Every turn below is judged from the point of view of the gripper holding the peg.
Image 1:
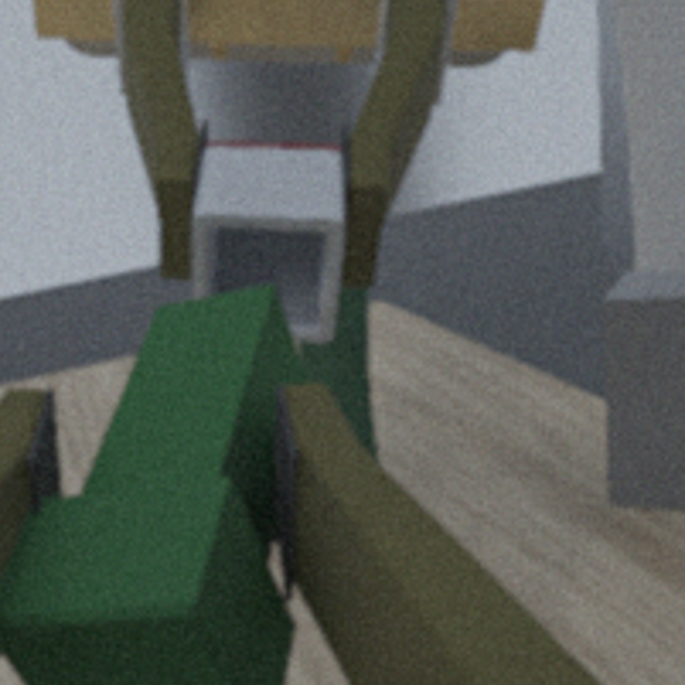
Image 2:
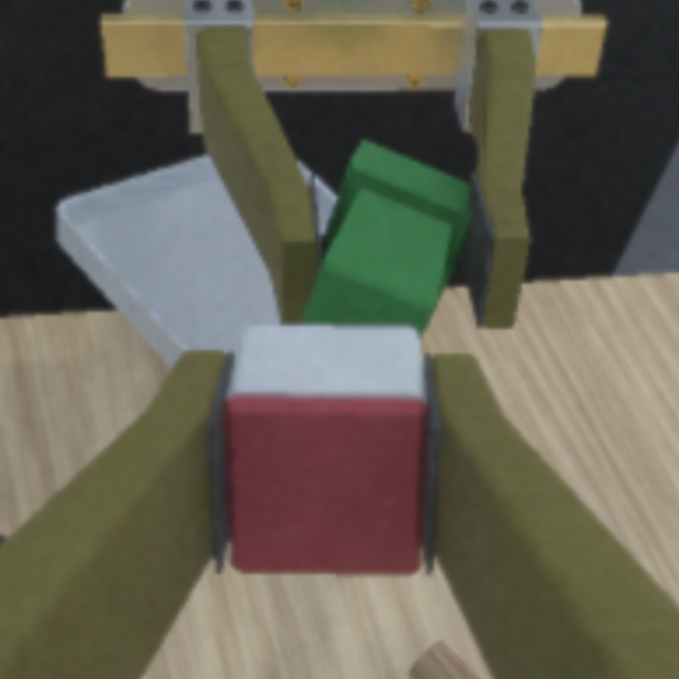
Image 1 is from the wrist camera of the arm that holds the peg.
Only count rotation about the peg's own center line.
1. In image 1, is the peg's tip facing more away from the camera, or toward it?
away
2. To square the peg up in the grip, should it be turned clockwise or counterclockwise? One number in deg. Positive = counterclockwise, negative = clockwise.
-20
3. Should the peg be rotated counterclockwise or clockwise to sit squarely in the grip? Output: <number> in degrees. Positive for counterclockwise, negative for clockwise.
-20
